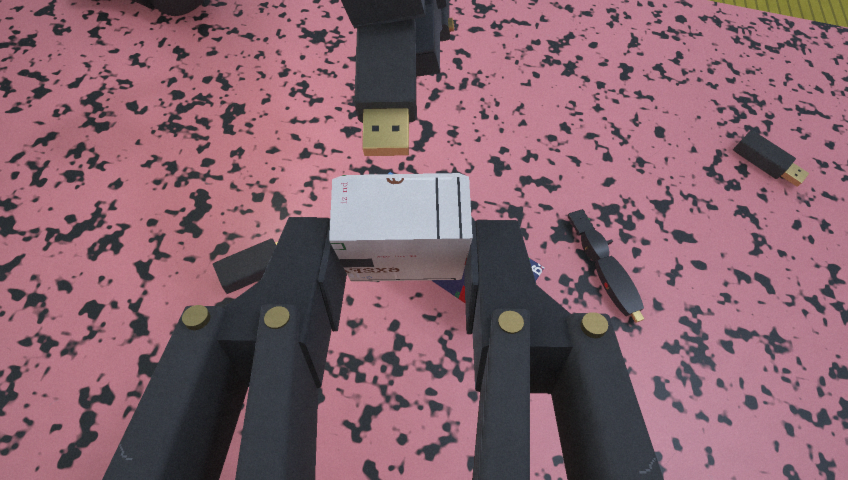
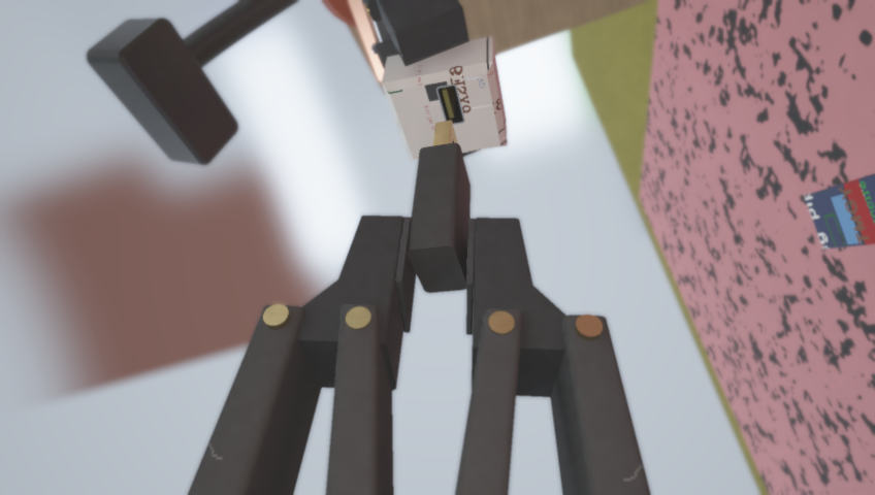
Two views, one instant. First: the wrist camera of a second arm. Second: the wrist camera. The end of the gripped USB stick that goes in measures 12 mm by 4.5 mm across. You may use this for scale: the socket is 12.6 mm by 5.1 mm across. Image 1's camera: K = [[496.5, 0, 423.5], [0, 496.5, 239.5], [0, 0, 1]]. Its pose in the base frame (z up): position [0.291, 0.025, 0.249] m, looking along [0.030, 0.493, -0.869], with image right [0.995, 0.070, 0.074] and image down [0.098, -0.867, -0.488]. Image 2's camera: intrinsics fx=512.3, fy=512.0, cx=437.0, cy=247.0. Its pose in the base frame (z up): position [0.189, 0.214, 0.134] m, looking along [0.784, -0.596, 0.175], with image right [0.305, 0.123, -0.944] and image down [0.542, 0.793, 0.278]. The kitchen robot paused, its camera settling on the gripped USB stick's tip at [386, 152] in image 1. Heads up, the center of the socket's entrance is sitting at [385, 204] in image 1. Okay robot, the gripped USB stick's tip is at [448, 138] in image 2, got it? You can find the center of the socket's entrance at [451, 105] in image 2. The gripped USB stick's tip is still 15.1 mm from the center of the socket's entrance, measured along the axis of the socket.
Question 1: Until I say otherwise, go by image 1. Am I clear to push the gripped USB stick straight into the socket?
Yes. It's lined up and straight, so push it straight in.
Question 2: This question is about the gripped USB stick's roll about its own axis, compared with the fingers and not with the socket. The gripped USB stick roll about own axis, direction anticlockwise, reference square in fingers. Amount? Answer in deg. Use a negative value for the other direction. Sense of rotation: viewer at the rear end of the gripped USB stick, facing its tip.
12
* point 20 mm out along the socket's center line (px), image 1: [385, 135]
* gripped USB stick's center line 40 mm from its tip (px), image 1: [387, 30]
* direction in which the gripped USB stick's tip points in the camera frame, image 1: [0.02, 0.94, -0.34]
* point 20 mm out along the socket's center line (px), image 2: [447, 150]
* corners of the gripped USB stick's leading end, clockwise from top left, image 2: [435, 122], [451, 119], [461, 154], [445, 156]
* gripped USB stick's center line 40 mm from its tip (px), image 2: [439, 252]
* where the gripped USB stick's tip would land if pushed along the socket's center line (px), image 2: [450, 105]
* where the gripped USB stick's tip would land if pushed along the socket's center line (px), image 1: [385, 204]
